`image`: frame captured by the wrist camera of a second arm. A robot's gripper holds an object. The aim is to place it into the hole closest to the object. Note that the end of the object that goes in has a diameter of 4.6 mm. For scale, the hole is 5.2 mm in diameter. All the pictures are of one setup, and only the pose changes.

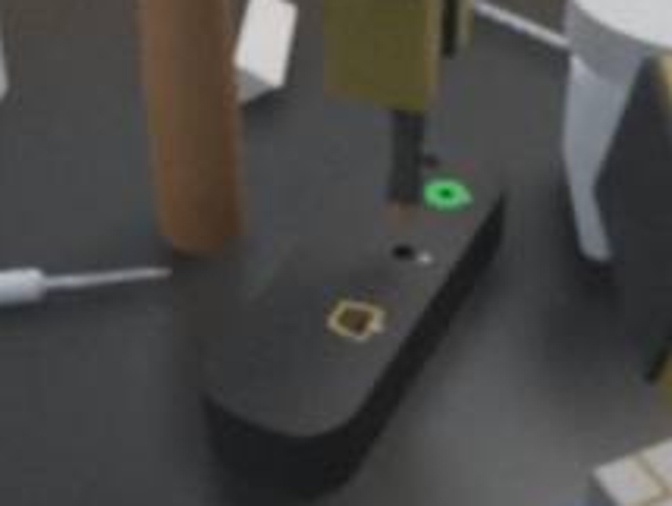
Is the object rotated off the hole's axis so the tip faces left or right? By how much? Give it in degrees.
0°
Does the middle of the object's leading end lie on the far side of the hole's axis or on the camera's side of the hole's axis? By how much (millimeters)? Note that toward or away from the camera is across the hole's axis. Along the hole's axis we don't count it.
0.0 mm
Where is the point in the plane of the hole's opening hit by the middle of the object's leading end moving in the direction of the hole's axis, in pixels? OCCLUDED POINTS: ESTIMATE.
(403, 252)
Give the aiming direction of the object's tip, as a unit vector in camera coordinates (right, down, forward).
[0.06, 0.86, 0.51]

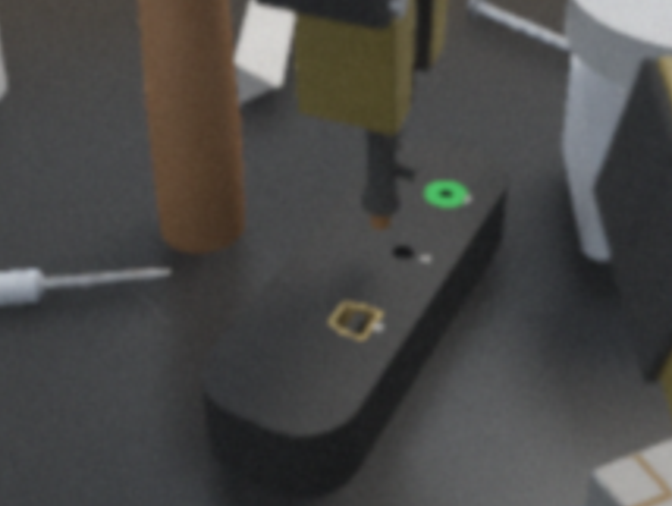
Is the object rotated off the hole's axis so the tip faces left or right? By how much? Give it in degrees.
0°
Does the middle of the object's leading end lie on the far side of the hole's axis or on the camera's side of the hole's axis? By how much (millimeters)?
Camera's side, 2.5 mm
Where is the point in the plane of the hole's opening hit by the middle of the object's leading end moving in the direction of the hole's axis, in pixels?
(380, 258)
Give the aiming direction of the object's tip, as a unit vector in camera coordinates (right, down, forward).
[0.07, 0.82, 0.57]

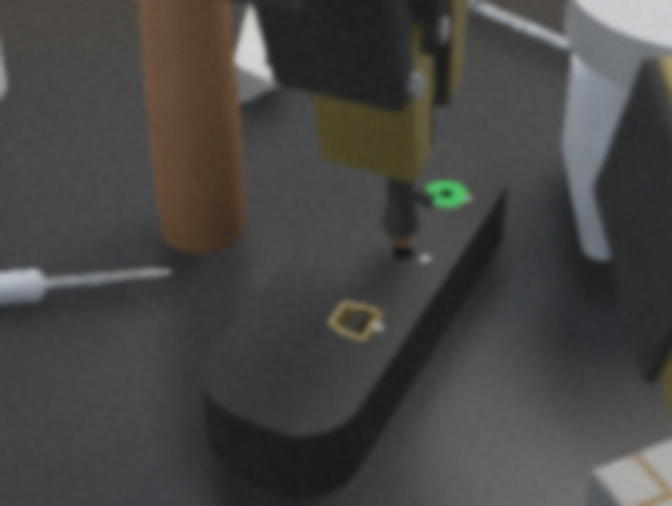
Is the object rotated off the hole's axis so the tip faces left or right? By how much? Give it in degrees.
Right, 1°
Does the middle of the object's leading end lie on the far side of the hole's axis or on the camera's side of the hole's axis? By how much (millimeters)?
Far side, 1.2 mm
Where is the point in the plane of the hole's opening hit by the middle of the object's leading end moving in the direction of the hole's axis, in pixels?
(400, 248)
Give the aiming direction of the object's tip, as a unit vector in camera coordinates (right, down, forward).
[0.10, 0.74, 0.67]

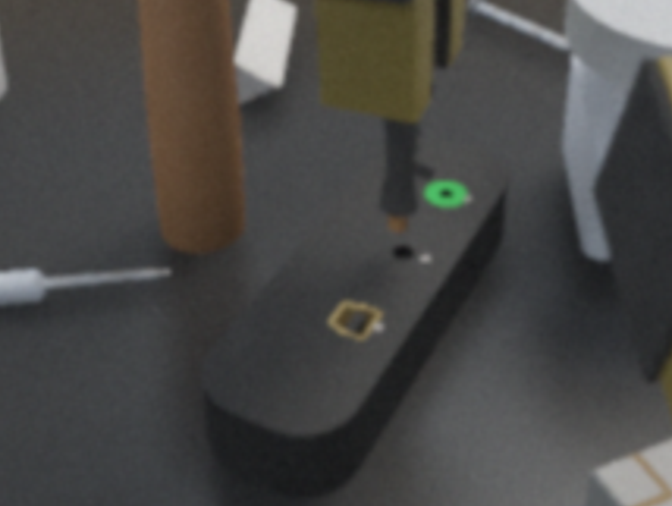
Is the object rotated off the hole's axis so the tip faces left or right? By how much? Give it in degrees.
0°
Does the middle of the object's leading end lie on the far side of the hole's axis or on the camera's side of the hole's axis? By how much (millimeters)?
Camera's side, 0.2 mm
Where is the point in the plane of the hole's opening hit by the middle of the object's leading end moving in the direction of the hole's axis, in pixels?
(397, 252)
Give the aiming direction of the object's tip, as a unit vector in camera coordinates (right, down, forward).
[0.06, 0.86, 0.51]

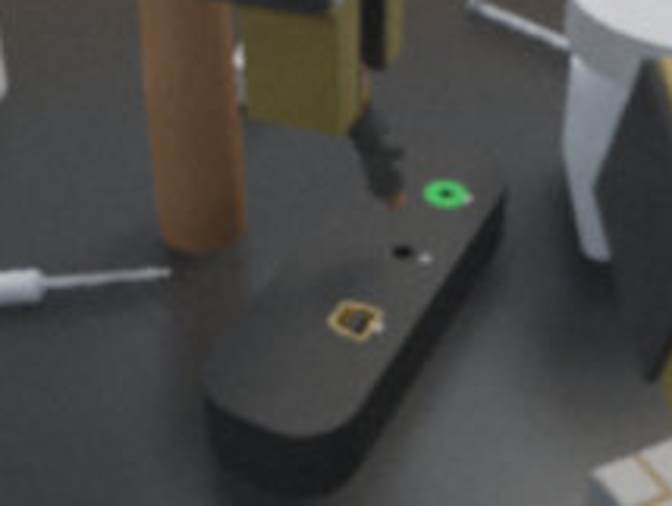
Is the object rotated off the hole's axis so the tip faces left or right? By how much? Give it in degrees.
Right, 18°
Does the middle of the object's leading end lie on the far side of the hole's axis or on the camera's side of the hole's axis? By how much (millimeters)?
Far side, 2.6 mm
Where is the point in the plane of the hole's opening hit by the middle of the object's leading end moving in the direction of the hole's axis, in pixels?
(394, 244)
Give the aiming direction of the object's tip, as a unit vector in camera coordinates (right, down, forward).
[0.38, 0.72, 0.58]

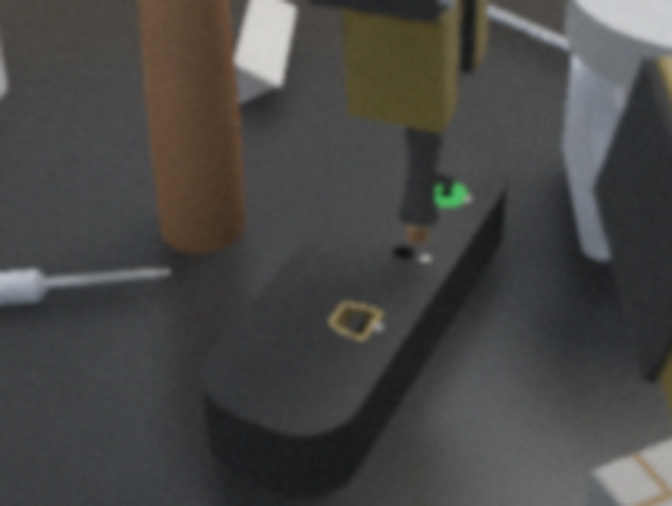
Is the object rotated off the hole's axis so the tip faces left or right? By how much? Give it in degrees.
Left, 1°
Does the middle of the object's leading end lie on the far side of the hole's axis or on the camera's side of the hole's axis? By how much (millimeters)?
Camera's side, 0.8 mm
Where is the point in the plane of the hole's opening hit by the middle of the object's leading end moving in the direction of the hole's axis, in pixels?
(417, 255)
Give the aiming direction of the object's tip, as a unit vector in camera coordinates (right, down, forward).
[0.04, 0.88, 0.47]

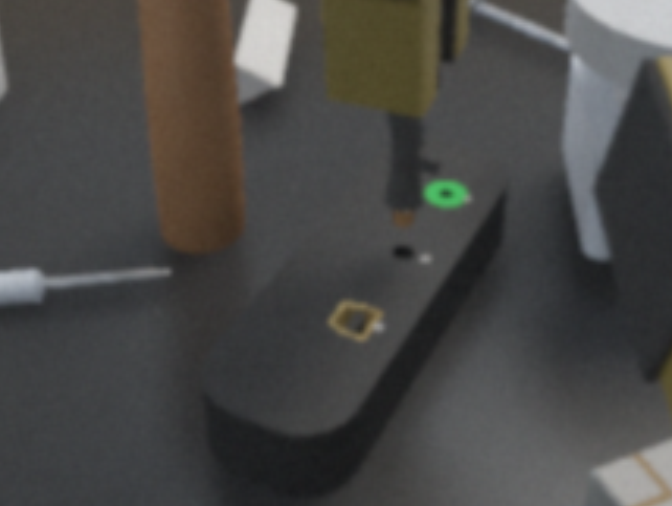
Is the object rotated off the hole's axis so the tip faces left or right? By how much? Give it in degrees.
0°
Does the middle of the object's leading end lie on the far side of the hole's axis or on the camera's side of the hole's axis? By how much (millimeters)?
0.0 mm
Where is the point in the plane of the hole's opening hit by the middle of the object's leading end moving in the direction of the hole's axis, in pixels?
(402, 252)
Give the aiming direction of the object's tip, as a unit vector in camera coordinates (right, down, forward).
[0.06, 0.86, 0.51]

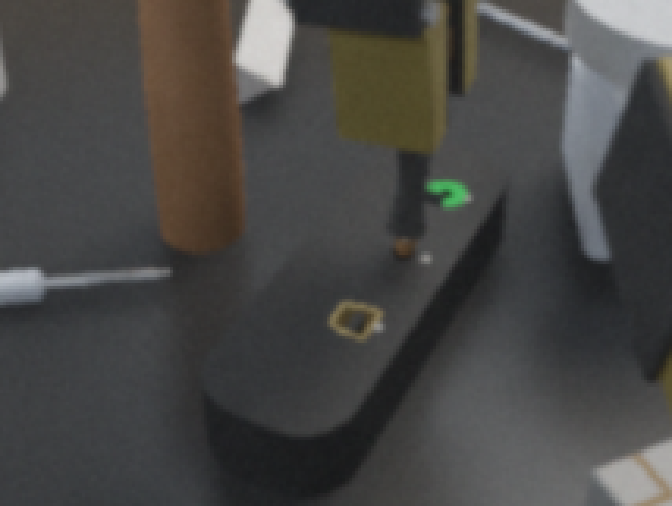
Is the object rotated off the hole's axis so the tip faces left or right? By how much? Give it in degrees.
Left, 3°
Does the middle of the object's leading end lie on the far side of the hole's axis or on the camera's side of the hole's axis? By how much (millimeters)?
Far side, 0.2 mm
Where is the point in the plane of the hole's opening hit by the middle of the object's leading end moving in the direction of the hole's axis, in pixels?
(404, 251)
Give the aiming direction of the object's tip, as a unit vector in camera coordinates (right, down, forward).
[0.02, 0.84, 0.55]
